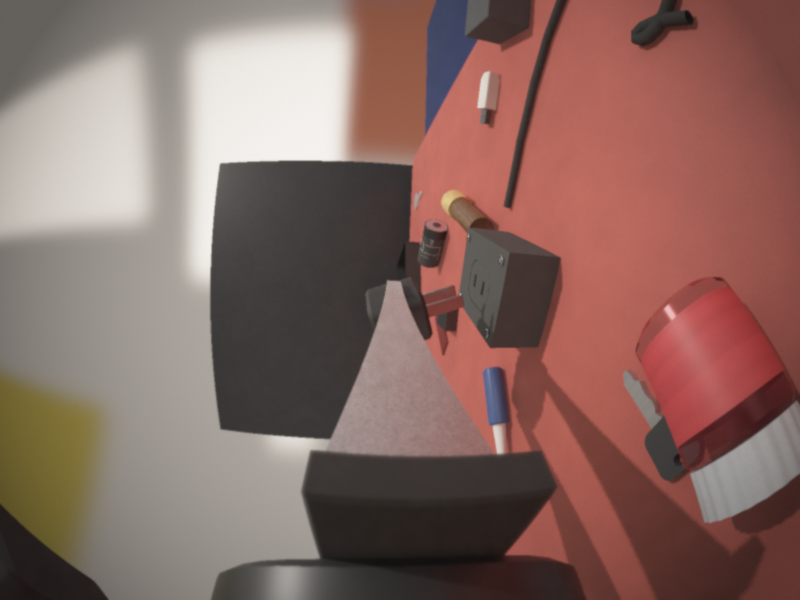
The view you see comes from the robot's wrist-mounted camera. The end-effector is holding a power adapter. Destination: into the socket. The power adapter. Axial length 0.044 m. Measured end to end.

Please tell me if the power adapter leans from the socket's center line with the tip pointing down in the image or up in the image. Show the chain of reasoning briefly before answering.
Tip at (459, 295)
30 mm back along its center line: (400, 312)
If it were straight, that would be at (398, 293)
The difference has a component of 19.7 px down in the image
At about 2.08 px/mm, that's 19.7 / 2.08 = 9.5 mm
Its rear end leans asin(9.5 / 30) = 18° that way, so its tip points up in the image
Answer: up

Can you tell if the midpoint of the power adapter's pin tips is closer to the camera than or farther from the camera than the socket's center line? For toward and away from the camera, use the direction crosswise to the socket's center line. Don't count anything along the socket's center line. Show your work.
Tip at (459, 295), socket at (478, 284)
Gap along the axis ≈ 15.4 mm
Pushed straight in, it lands at (487, 296)
Its miss has a component of 9.8 px closer to the camera
Scale that way ≈ 0.7 px/mm
Offset = 9.8 / 0.7 = 14.0 mm
Answer: closer

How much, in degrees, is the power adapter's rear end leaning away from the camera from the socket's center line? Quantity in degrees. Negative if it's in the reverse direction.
5
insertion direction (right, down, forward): [0.99, 0.04, 0.13]
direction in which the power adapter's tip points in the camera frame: [0.96, -0.28, 0.02]
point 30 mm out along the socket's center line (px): (425, 282)
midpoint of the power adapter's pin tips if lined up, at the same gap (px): (451, 283)
